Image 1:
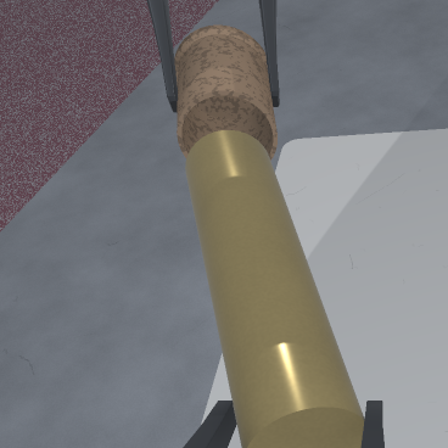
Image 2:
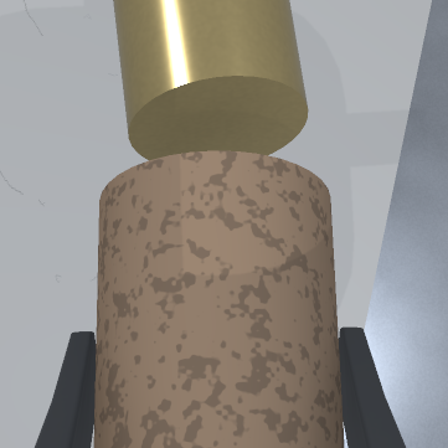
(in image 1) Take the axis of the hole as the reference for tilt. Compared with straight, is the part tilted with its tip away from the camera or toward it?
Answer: It's tilted with its tip away from the camera.
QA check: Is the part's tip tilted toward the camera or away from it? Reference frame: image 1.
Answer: The tip is tilted 2° away from the camera.
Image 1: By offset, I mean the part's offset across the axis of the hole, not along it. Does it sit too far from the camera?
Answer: Yes.
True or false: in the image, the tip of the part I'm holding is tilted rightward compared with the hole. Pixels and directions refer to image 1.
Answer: False
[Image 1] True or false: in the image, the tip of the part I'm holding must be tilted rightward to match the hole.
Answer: True
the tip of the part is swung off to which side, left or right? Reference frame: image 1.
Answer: left
